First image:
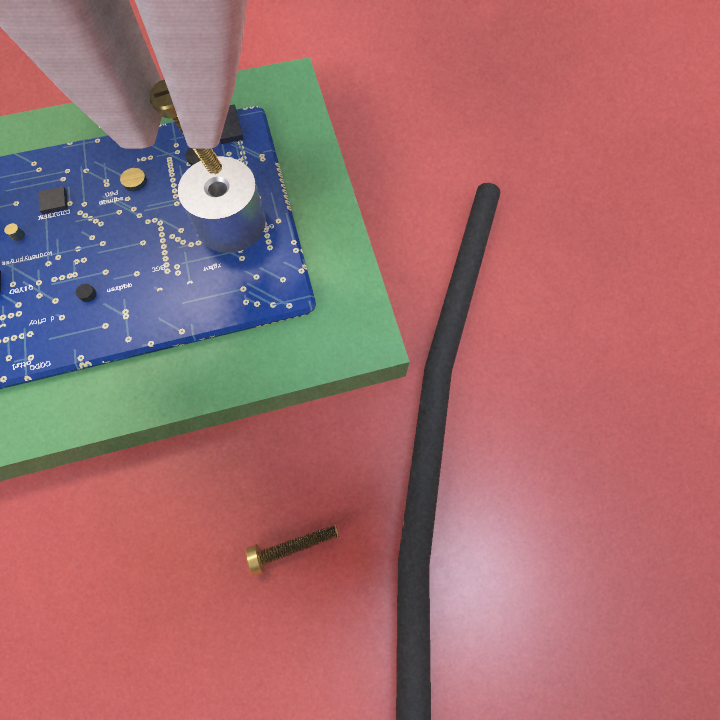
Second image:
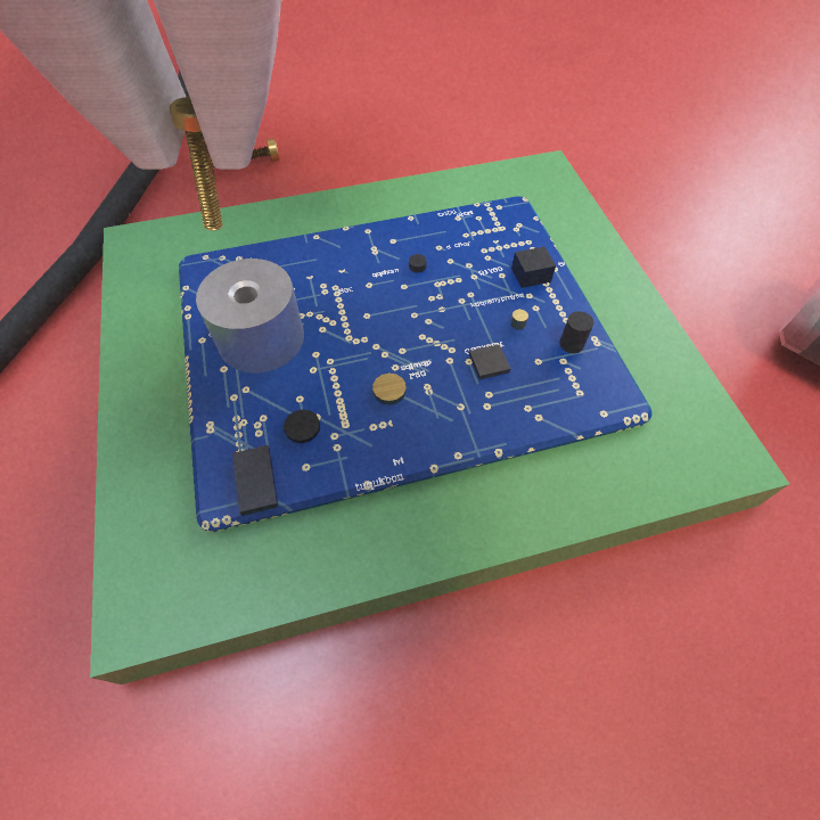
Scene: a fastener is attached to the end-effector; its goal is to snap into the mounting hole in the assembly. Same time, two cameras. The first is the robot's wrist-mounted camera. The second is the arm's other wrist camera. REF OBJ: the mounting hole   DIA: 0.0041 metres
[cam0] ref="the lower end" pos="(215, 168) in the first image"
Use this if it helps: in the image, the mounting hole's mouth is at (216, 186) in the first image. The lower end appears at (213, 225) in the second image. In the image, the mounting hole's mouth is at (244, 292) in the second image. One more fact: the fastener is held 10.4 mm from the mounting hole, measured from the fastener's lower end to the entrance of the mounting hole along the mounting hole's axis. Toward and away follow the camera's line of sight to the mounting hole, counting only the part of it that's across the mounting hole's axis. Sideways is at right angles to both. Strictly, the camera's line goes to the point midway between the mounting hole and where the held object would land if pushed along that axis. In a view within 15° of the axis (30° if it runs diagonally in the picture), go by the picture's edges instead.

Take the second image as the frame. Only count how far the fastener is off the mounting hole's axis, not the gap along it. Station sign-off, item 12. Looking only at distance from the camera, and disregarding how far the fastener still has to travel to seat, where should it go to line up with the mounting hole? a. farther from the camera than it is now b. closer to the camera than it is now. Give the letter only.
b
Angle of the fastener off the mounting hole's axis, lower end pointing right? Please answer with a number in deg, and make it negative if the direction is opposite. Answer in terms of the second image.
-9
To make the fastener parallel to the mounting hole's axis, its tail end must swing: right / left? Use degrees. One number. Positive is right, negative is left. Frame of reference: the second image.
-9
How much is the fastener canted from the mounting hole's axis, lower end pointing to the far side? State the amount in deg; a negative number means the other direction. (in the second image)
-3
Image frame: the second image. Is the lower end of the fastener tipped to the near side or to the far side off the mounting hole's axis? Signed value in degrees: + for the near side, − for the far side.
+3
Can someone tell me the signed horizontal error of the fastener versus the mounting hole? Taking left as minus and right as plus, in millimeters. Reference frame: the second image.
-1 mm
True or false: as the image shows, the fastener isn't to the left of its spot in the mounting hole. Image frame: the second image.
False
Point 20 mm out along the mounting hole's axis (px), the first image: (185, 108)
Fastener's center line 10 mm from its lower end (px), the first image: (191, 131)
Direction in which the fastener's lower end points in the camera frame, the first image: [0.12, 0.25, 0.96]
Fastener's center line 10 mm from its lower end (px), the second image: (202, 166)
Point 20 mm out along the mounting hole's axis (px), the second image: (208, 192)
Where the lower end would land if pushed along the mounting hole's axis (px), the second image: (231, 273)
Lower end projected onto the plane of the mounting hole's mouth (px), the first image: (229, 204)
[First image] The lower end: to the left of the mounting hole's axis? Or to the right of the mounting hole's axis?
Right
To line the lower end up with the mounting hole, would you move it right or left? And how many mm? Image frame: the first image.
1 mm left
